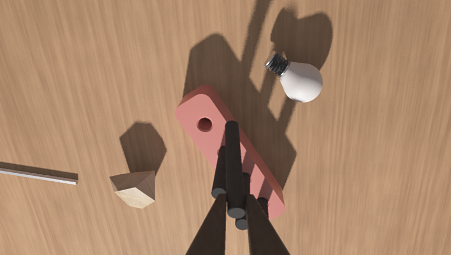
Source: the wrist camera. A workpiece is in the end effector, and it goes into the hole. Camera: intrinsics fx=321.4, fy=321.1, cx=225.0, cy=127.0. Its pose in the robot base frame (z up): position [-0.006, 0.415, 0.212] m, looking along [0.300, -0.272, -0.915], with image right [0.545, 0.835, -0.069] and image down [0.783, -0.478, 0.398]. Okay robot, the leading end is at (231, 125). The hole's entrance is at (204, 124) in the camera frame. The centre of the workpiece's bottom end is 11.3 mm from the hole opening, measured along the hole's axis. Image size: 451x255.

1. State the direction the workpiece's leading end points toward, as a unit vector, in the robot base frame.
[-0.26, 0.07, -0.96]
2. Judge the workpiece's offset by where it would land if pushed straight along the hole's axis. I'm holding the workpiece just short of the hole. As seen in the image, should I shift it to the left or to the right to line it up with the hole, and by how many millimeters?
To the left, 16 mm
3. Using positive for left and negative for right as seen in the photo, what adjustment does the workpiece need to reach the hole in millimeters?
+16 mm
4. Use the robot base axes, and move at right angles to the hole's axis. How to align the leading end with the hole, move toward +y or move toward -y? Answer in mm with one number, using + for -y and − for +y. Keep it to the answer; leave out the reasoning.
18
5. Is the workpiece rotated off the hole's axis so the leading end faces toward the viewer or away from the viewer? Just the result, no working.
Toward
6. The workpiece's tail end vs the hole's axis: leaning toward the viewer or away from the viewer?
Away
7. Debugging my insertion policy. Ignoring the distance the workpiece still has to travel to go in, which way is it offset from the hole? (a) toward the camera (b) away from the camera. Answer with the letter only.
a
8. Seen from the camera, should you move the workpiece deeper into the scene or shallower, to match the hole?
Deeper
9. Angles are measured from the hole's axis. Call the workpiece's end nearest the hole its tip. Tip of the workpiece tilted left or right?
Left
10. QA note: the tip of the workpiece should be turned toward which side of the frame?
Right
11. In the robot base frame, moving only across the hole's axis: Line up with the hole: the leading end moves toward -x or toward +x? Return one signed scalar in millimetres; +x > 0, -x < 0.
-6
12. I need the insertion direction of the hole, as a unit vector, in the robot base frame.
[0.00, 0.00, -1.00]
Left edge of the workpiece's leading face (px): (225, 124)
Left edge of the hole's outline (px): (198, 122)
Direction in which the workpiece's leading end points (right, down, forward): [-0.02, -0.62, 0.79]
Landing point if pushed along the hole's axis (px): (232, 118)
